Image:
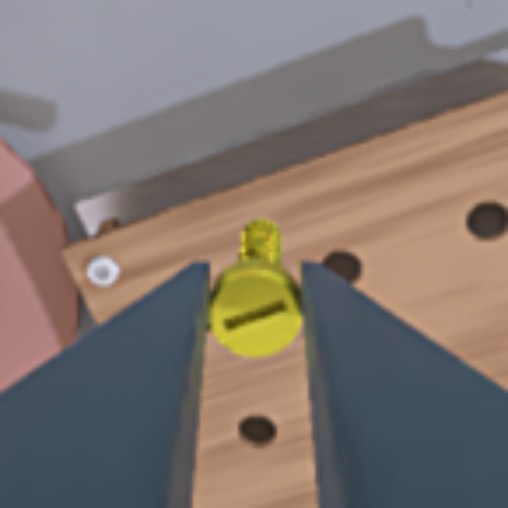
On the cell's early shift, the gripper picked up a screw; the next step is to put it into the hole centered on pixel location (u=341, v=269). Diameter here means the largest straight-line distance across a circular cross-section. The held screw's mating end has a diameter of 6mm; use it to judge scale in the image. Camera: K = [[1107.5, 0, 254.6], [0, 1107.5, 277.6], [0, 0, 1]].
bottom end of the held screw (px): (261,237)
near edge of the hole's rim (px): (342,250)
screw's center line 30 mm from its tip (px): (254,312)
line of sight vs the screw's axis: 18°
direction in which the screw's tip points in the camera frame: [0.03, -0.34, 0.94]
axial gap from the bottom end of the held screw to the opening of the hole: 18 mm
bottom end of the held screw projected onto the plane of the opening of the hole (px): (268,192)
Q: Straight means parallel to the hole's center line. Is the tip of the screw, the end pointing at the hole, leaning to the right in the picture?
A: No
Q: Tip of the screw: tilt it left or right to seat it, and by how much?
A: Right by 2°
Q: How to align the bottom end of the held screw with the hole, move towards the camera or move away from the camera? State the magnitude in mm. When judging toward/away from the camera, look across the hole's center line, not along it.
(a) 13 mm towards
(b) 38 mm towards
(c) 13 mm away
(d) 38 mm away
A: c
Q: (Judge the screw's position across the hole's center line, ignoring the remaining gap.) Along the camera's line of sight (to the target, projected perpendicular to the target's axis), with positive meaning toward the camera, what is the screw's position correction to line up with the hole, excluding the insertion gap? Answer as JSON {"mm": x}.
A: {"mm": -13}
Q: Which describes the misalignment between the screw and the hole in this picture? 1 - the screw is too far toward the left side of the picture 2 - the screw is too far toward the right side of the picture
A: 1
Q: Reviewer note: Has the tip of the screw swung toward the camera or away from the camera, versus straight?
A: The tip has swung 6° away from the camera.
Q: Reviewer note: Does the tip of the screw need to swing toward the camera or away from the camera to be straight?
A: The tip needs to swing 6° toward the camera.
